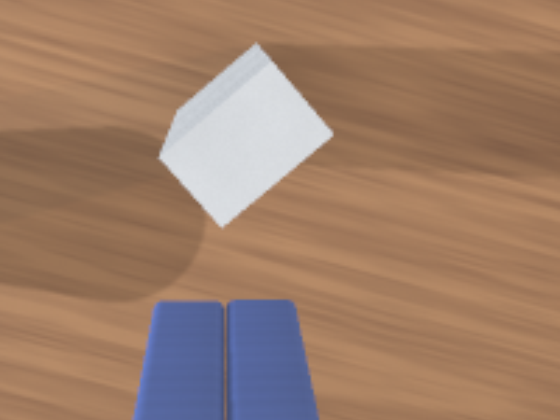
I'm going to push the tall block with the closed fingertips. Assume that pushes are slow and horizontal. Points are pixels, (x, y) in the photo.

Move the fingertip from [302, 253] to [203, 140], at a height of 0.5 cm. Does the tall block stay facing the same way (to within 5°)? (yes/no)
no
